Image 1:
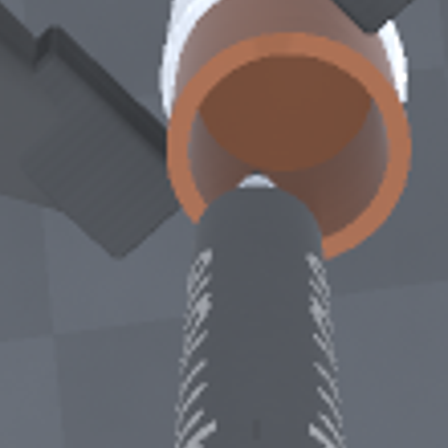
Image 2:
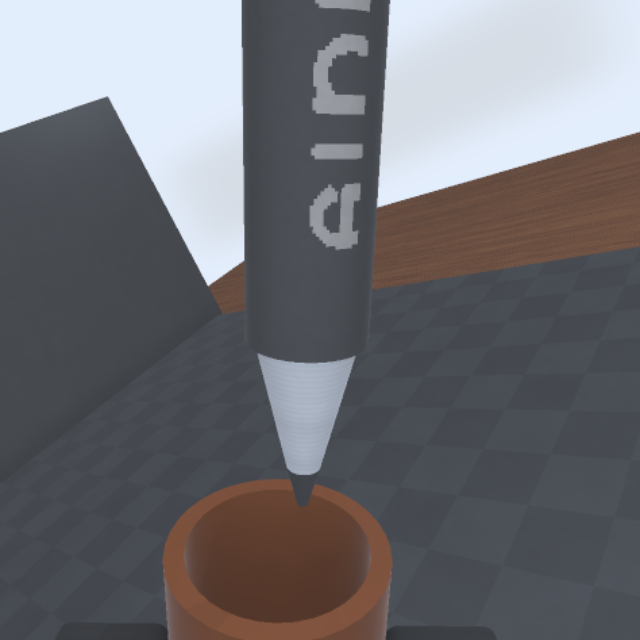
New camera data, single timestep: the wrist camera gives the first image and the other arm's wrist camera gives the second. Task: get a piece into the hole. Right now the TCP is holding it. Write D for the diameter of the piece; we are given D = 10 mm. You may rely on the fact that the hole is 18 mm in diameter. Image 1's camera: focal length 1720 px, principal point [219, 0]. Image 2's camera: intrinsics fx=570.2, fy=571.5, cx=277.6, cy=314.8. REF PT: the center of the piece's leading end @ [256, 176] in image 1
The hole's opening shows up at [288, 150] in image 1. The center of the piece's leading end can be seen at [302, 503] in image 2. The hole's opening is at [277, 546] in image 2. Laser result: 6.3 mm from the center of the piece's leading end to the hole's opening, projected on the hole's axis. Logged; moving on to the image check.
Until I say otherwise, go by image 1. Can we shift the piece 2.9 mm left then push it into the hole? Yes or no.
No. That move goes the wrong way. Shift the piece 2.9 mm right. Then push it straight in.
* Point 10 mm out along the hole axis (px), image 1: [290, 189]
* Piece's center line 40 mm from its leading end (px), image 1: [258, 390]
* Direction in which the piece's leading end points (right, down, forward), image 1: [0.02, -0.24, 0.97]
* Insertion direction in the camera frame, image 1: [0.02, -0.24, 0.97]
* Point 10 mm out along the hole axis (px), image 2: [278, 456]
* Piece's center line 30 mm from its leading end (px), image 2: [311, 159]
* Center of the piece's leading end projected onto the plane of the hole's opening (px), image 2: [301, 559]
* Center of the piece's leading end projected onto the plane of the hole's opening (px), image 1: [256, 152]
